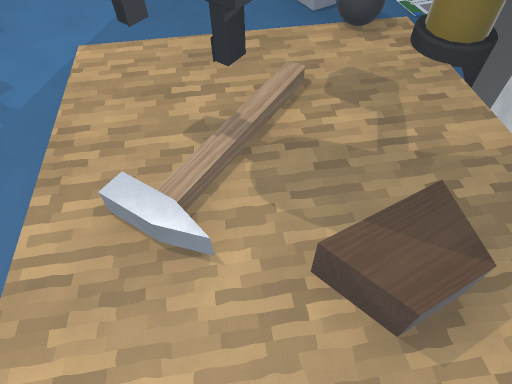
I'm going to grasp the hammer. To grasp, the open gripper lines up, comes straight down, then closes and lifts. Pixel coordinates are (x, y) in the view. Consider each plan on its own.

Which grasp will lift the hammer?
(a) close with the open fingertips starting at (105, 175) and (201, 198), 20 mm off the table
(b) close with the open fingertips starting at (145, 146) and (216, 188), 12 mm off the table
(b)
